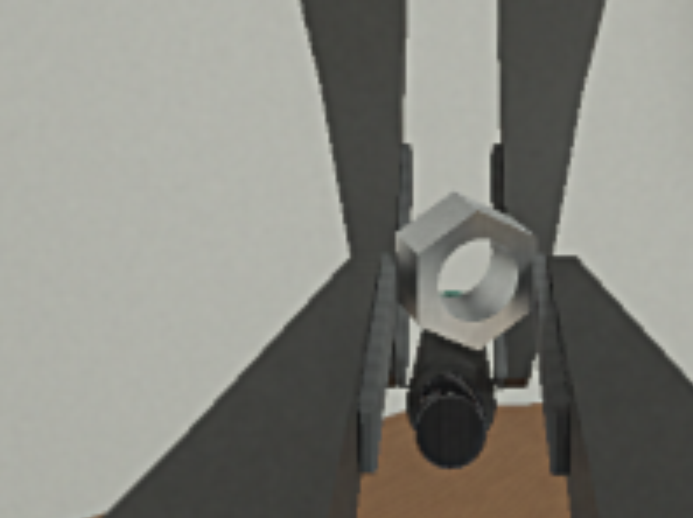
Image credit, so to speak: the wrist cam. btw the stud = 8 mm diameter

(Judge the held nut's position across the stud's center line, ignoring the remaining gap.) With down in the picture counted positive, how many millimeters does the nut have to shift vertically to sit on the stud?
18.4 mm
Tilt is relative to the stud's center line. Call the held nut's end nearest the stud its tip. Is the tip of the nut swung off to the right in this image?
No.
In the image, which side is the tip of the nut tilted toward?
Left
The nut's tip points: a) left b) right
a
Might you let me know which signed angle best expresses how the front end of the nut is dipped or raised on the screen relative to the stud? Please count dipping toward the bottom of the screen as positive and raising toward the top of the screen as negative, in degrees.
-16°
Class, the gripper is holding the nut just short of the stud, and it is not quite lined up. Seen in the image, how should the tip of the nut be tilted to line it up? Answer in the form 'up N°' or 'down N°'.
down 16°
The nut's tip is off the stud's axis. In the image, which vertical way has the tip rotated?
Up
